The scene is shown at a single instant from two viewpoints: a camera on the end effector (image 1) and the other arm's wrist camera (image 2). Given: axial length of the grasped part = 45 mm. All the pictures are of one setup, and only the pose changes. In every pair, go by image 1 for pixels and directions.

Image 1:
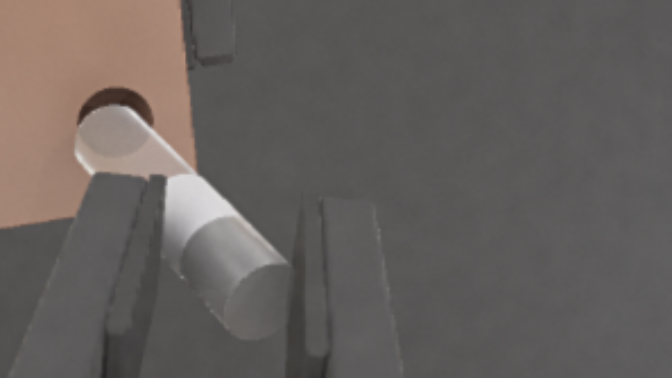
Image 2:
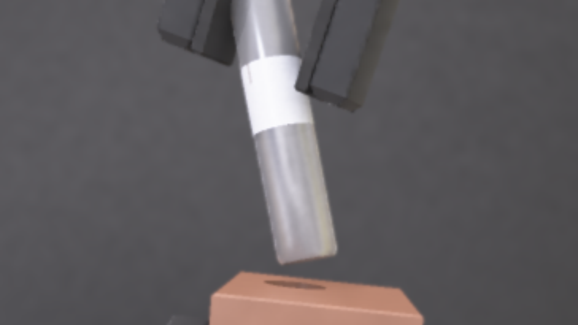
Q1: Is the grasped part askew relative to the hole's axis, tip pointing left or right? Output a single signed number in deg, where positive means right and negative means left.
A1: -16

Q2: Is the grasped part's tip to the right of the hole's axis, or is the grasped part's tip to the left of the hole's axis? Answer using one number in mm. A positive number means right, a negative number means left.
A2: -1.8

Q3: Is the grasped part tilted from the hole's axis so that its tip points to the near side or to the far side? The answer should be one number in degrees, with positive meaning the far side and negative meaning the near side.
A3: -9

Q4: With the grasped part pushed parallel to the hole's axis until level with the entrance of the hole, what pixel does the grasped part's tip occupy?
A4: (102, 124)

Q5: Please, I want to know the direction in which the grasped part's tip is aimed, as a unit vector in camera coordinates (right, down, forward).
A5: [-0.50, -0.49, 0.72]

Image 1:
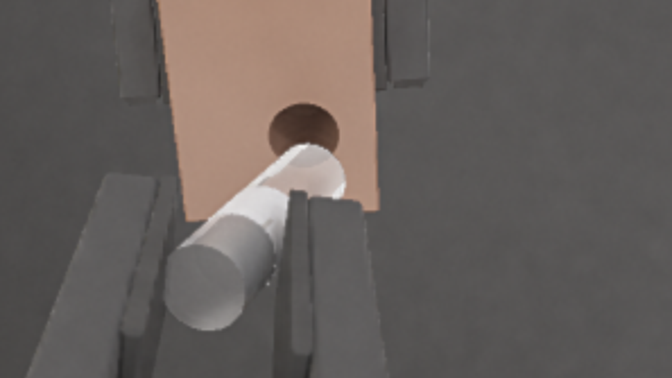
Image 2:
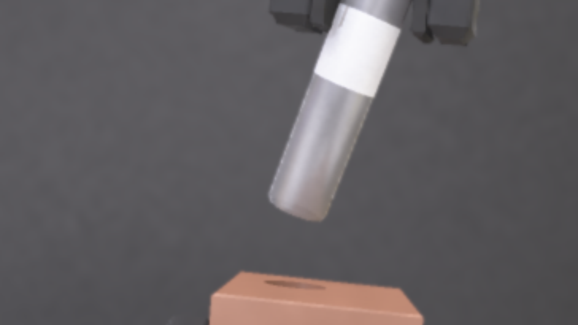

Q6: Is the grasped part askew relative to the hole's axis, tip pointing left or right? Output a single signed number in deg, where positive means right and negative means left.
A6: 16

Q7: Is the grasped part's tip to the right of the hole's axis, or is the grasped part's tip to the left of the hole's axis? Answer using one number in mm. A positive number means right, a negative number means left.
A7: 1.3

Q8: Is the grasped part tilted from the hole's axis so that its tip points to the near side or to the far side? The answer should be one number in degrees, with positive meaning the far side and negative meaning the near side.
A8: 10

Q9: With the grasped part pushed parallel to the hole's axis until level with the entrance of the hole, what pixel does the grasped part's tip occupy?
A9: (311, 139)

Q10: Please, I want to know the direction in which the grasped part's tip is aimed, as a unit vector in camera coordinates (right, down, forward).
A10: [0.31, -0.32, 0.89]

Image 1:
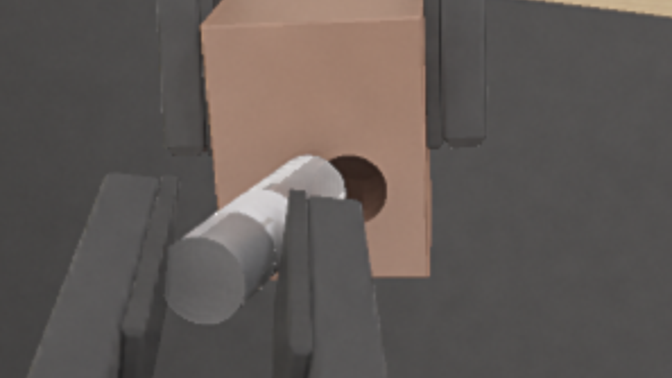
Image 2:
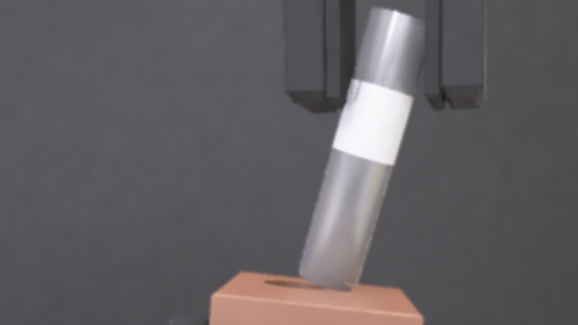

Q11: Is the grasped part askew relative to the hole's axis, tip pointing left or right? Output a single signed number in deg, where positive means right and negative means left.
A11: 11

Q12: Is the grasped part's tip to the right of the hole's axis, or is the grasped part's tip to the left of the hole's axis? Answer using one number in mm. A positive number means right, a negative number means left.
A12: -5.4

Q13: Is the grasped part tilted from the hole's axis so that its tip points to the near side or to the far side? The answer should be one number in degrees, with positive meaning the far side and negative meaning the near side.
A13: 3

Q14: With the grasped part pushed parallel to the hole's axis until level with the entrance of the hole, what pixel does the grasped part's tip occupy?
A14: (312, 186)

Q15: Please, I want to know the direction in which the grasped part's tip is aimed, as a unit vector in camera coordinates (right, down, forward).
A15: [0.32, -0.27, 0.91]

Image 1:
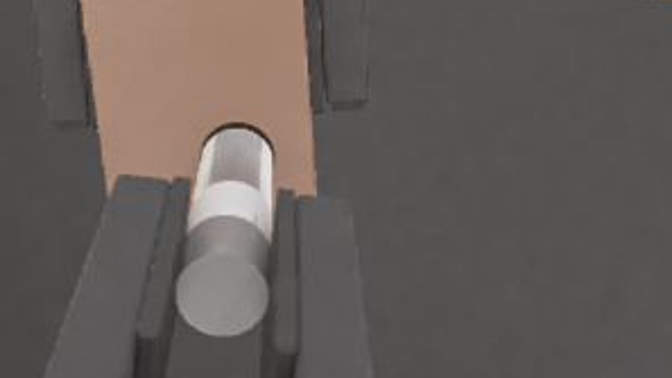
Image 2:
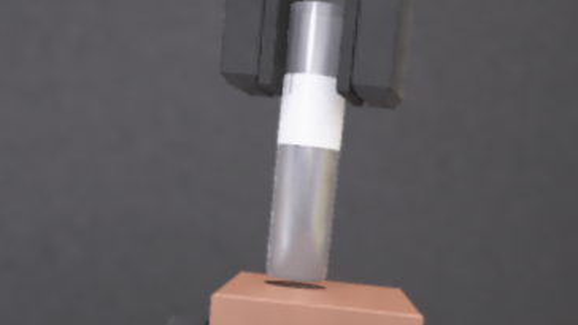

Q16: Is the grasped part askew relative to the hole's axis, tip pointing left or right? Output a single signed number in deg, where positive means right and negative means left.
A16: 0

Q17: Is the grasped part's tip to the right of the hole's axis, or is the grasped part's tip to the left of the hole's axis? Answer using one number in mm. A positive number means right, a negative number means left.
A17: 0.0

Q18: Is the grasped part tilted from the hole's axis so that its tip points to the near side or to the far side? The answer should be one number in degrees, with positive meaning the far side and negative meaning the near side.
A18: 0

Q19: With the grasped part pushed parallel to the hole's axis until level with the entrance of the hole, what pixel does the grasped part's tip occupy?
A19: (237, 157)

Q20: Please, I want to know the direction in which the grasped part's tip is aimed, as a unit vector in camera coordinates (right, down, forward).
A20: [0.02, -0.40, 0.92]

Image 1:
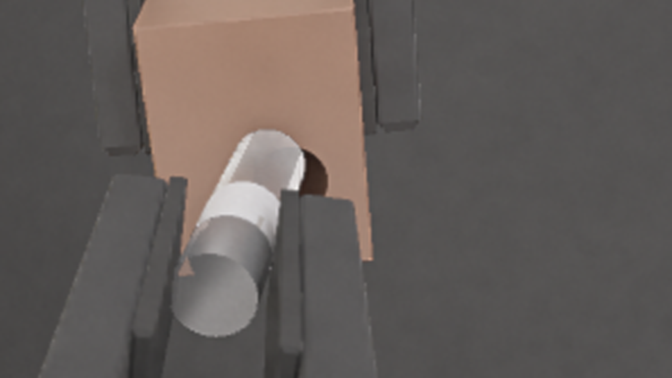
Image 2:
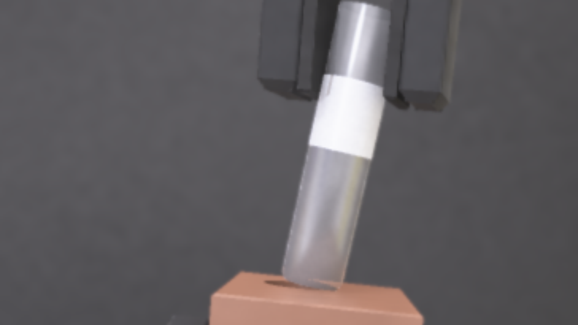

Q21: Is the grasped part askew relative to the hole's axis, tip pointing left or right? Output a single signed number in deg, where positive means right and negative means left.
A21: 7

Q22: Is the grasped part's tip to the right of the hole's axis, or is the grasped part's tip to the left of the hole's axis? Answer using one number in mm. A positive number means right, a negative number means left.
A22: -3.2

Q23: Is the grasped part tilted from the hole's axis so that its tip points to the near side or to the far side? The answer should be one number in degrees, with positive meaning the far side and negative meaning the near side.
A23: 1

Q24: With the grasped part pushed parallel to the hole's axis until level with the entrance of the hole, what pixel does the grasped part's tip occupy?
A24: (269, 159)

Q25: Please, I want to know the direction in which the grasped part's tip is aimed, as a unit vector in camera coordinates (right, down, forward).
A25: [0.15, -0.39, 0.91]
